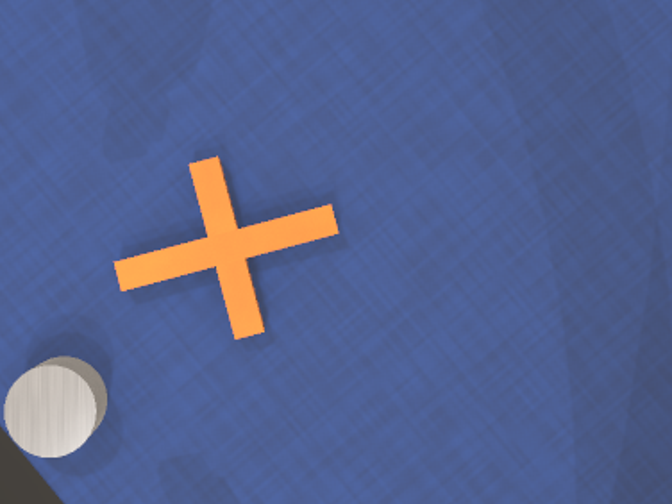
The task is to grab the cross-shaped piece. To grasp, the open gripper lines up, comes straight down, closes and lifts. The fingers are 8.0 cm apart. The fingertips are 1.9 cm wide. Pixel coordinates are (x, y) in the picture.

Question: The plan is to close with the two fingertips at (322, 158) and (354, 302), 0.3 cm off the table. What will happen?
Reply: It's held firmly, and lifts cleanly.
